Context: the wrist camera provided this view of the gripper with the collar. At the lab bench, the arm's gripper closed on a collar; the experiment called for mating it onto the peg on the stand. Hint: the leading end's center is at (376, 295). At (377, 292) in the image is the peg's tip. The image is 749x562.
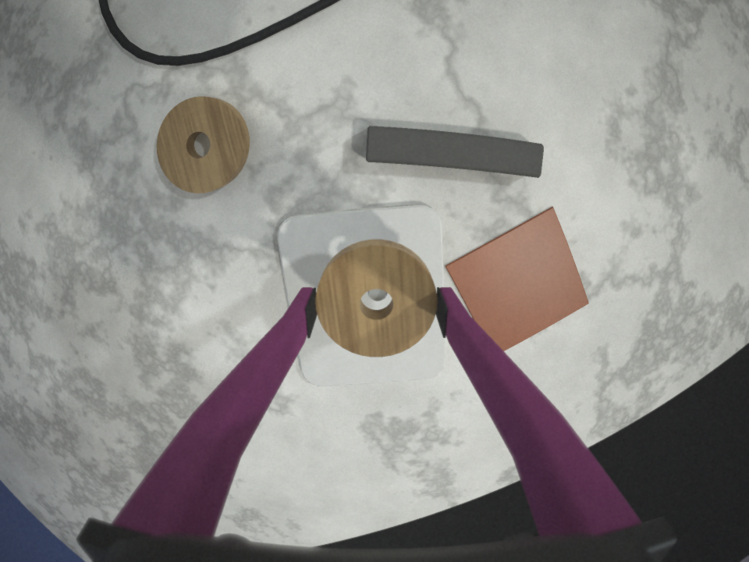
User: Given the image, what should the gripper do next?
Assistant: It's lined up and straight, so guide it straight on.

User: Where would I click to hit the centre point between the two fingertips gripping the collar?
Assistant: (376, 300)

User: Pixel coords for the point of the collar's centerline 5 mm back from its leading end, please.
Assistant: (376, 300)

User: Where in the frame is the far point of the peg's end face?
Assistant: (377, 300)

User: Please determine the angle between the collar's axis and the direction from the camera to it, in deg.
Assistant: 22

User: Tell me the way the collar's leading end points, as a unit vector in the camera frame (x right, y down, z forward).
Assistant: [0.00, -0.35, 0.94]

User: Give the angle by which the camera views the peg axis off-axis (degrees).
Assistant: 22

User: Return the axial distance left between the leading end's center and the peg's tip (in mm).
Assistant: 1

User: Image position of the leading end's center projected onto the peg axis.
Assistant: (377, 293)

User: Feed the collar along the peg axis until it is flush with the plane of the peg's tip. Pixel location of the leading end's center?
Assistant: (376, 294)
